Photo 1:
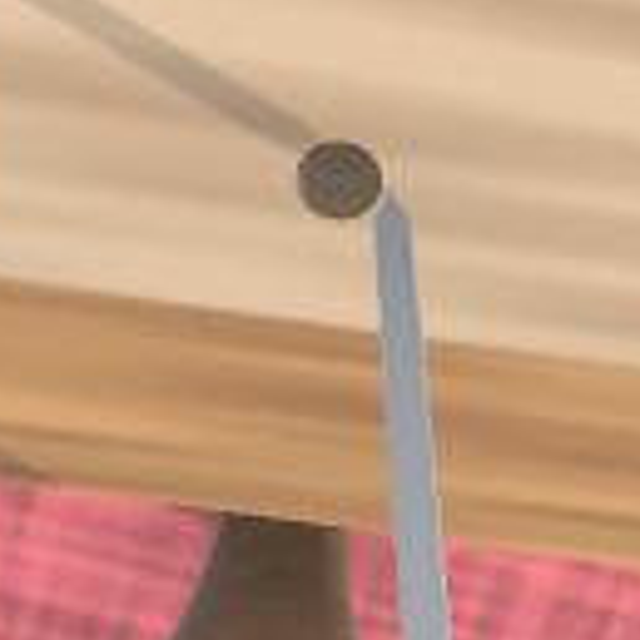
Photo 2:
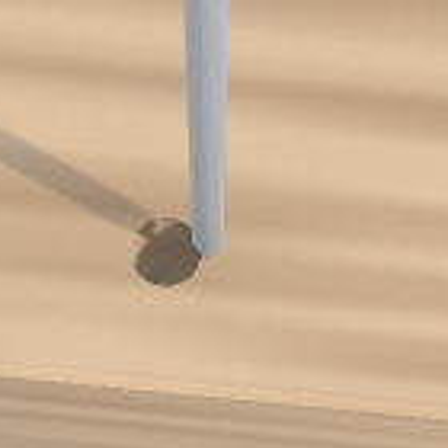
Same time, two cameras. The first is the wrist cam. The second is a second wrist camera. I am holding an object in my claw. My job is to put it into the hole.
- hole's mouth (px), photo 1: (338, 180)
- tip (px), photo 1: (389, 193)
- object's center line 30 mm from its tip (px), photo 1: (423, 600)
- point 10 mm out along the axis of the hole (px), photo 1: (325, 269)
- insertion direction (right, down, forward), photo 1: [0.00, -0.43, 0.90]
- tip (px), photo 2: (207, 257)
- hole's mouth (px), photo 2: (166, 251)
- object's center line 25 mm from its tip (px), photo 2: (206, 37)
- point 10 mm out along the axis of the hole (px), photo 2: (143, 154)
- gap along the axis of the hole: 0.2 mm
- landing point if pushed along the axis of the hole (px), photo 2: (208, 259)
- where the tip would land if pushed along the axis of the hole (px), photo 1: (390, 191)
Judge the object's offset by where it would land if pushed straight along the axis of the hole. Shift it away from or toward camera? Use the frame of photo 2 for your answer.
Away
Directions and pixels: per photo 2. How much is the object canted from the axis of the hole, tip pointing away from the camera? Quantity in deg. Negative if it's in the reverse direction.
+9
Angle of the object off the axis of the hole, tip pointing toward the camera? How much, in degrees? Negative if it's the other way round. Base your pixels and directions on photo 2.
-9
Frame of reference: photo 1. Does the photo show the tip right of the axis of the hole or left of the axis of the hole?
right
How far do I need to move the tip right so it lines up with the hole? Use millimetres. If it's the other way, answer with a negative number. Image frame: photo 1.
-2.7
